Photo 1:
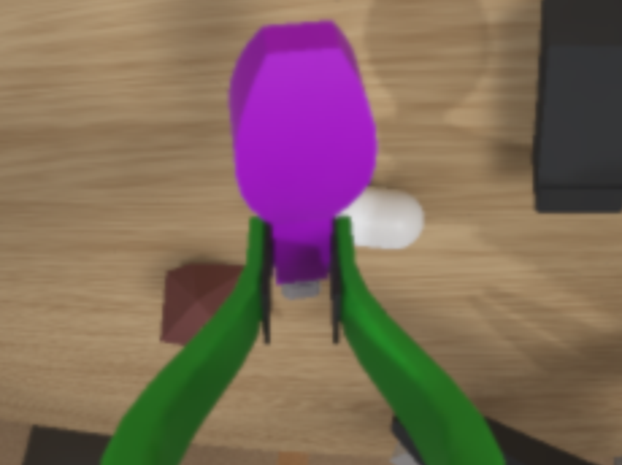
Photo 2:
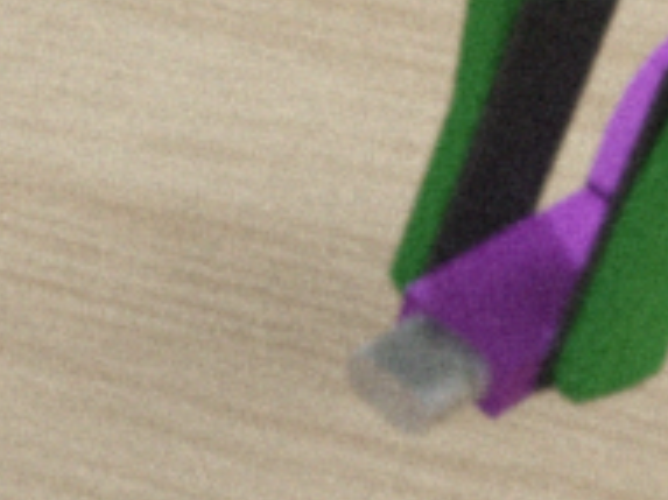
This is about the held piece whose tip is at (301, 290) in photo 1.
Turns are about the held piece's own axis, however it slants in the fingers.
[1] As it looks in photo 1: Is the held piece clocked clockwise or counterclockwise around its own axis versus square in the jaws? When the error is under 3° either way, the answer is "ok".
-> counterclockwise
